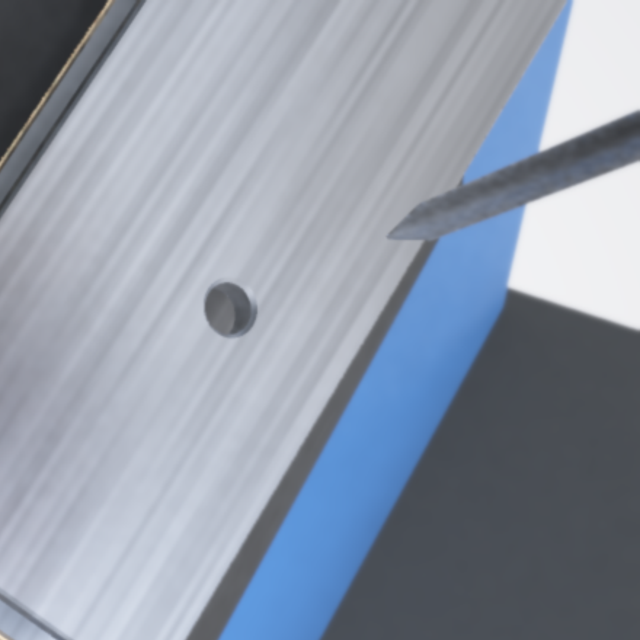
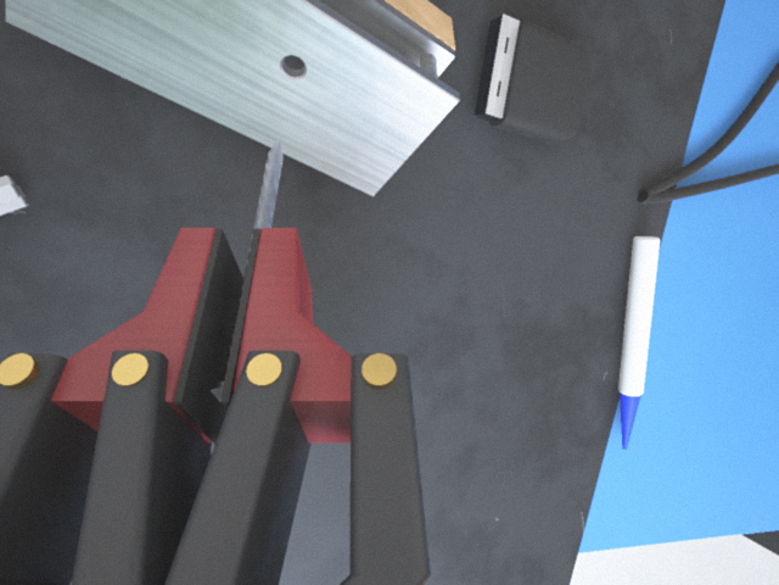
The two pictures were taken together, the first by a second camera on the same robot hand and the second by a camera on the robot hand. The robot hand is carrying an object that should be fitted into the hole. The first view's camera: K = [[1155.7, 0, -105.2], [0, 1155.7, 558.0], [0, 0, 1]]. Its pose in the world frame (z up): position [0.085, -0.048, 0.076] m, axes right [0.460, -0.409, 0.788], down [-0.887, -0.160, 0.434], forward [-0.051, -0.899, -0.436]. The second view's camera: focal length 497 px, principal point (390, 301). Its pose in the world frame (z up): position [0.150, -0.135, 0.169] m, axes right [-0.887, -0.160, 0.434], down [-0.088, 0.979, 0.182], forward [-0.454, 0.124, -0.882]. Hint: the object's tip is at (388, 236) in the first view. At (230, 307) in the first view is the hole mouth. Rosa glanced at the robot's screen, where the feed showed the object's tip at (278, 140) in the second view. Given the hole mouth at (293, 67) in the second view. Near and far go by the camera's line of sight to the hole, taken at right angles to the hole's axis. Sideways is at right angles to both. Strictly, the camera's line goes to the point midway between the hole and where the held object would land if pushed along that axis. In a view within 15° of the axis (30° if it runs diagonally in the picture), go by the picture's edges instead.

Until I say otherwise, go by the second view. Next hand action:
It's lined up and straight, so guide it straight in.
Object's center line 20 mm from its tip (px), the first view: (576, 160)
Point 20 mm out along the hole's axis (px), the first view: (346, 262)
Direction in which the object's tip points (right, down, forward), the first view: [-0.26, 0.00, 0.97]
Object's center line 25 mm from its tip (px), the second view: (262, 226)
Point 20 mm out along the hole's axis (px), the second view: (284, 118)
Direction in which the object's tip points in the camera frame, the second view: [0.00, -0.84, 0.54]
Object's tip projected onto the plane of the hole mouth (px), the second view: (291, 70)
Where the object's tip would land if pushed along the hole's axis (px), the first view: (225, 301)
